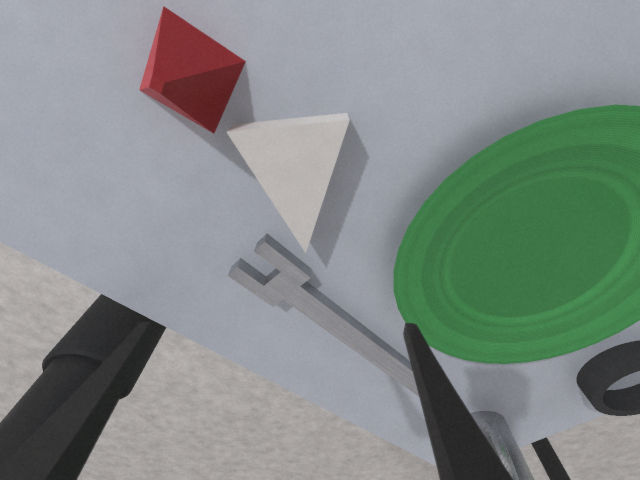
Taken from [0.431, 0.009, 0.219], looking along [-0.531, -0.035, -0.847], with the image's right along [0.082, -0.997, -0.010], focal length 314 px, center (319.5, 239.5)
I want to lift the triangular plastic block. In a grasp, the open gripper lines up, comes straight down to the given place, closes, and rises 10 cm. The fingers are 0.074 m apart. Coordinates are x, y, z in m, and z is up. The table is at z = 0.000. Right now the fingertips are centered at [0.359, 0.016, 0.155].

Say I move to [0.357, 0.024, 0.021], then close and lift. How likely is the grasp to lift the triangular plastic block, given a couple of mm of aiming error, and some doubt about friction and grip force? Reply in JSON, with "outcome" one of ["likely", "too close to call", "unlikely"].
{"outcome": "too close to call"}

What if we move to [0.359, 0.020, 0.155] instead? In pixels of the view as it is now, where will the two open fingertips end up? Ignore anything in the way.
[140, 328] and [393, 329]

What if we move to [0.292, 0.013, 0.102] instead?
[227, 339] and [362, 340]

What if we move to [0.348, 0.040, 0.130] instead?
[124, 293] and [320, 294]

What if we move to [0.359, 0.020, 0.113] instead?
[190, 248] and [372, 249]

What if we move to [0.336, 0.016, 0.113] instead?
[206, 290] and [372, 291]

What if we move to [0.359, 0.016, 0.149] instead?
[162, 312] and [400, 313]
